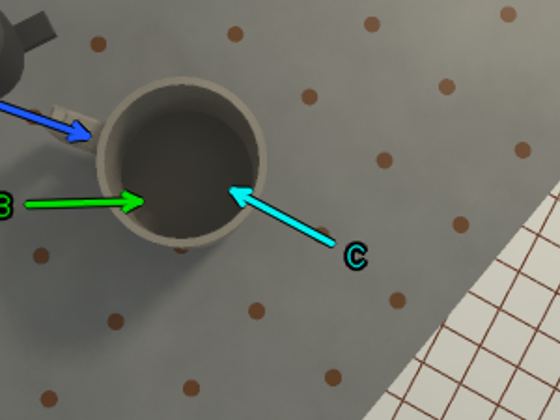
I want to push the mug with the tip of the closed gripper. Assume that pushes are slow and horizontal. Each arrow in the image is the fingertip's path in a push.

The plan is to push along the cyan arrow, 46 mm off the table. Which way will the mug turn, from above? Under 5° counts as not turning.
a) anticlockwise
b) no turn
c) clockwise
b
